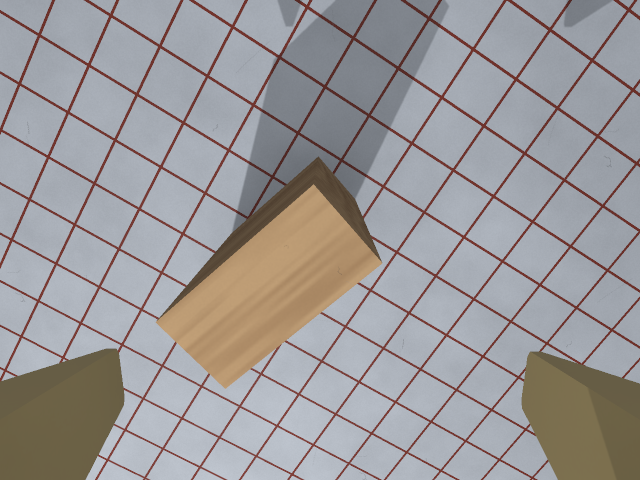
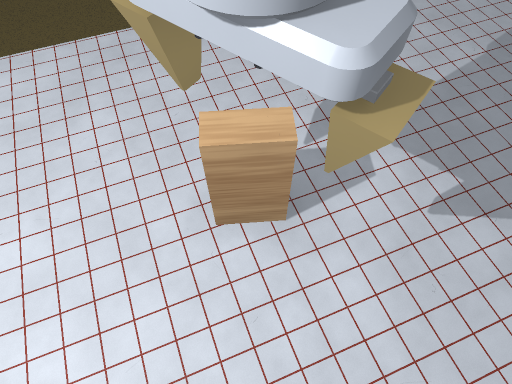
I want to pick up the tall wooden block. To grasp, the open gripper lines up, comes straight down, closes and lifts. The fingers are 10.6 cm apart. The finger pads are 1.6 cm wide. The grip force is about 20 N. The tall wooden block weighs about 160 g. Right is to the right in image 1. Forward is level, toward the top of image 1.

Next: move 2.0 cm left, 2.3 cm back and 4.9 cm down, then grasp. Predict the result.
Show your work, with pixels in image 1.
Open fingertips: (134, 356) and (408, 358)
Their height above the table: 9.9 cm
Way in: clear.
The fingers overlap it by 2.2 cm from their tips.
They meet a corner or a slope.
That's too steep for friction to hold.
Answer: It slips out as the fingers close.

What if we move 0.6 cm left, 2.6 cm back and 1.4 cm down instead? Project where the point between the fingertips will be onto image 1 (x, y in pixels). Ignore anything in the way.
(301, 426)

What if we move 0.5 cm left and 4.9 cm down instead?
(310, 302)
